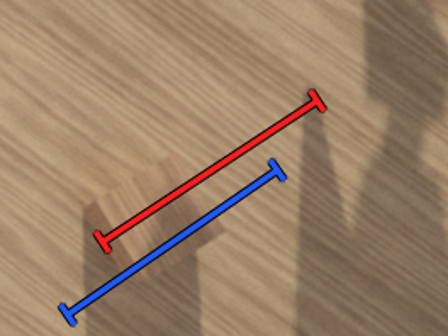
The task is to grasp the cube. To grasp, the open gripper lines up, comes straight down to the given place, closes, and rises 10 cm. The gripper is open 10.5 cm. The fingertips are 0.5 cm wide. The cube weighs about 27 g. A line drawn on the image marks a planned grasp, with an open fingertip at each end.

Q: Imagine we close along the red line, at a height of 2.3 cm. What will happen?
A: It's held firmly, and lifts cleanly.
